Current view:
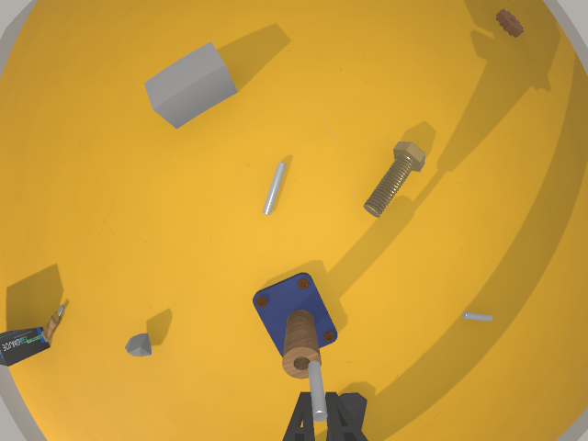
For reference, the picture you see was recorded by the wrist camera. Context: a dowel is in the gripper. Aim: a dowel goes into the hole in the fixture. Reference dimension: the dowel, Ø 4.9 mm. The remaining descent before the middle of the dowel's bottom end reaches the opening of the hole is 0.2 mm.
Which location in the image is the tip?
[314, 365]

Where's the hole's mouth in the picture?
[301, 363]

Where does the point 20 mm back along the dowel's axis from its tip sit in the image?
[317, 395]

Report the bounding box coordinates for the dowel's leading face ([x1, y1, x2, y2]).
[308, 360, 320, 370]

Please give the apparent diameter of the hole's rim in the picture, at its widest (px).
17

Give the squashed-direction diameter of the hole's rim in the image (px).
14

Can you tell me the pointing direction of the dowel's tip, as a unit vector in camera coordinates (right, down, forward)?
[0.02, 0.01, 1.00]

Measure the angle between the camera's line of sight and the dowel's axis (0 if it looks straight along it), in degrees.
33

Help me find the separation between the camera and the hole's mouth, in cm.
10.7 cm

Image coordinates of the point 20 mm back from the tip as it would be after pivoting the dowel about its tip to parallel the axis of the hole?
[317, 394]

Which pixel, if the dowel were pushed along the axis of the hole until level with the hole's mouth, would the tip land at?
[314, 365]

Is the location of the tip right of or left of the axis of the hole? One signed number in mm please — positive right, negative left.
+5

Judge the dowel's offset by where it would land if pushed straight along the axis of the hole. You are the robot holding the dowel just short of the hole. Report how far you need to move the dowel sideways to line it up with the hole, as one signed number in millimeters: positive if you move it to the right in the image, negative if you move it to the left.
-5 mm

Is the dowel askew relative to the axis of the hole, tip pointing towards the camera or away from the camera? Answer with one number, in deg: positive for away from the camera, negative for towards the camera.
-1

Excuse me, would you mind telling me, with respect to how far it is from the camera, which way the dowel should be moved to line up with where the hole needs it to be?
Nearer the camera
